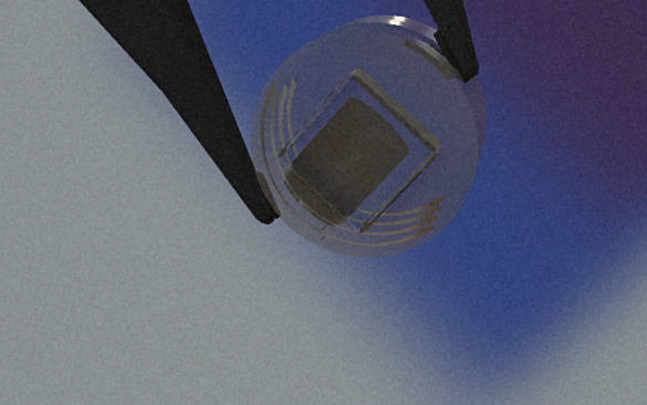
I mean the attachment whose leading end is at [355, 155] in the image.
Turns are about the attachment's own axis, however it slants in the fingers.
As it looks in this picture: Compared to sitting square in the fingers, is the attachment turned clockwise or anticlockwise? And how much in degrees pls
11 degrees anticlockwise

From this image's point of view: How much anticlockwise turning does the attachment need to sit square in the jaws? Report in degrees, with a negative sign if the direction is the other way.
-11
